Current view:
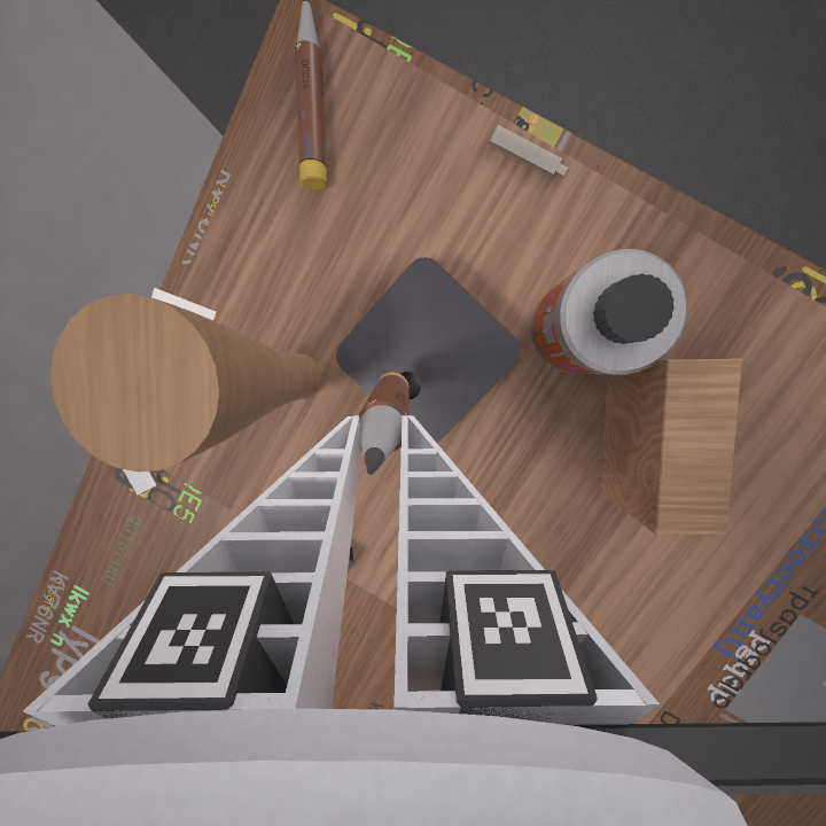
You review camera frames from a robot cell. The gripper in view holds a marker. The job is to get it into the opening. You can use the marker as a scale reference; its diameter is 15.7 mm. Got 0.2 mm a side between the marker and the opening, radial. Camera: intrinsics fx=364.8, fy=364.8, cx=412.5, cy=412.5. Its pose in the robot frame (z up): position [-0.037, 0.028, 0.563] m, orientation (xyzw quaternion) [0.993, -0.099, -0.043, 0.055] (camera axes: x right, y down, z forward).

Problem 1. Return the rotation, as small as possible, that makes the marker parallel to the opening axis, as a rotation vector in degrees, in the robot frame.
[-7, -4, 0]

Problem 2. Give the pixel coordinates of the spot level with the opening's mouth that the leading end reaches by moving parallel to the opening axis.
[399, 385]

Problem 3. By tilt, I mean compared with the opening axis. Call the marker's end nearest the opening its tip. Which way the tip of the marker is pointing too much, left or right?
It points too much to the left.

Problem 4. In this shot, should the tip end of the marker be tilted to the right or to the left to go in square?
It should be tilted to the right.

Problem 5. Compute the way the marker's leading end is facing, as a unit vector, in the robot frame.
[-0.06, 0.12, -0.99]

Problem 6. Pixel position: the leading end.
[392, 388]

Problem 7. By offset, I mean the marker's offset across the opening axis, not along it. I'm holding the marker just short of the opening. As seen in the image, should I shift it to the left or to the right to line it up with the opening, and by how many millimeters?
To the right, 4.1 mm

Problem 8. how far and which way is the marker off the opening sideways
4.1 mm left

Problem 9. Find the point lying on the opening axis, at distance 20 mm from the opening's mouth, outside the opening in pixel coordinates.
[403, 387]

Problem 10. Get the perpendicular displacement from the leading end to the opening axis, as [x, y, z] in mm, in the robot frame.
[4.0, -1.1, 0.0]

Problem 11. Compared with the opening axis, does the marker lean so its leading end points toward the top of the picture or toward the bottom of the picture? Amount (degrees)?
6.1° up

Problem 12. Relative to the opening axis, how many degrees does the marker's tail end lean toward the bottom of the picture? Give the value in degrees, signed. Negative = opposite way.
6.1

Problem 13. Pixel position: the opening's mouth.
[406, 386]

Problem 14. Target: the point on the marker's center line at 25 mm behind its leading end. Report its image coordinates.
[390, 397]

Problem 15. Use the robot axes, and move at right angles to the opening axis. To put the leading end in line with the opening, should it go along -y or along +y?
-y
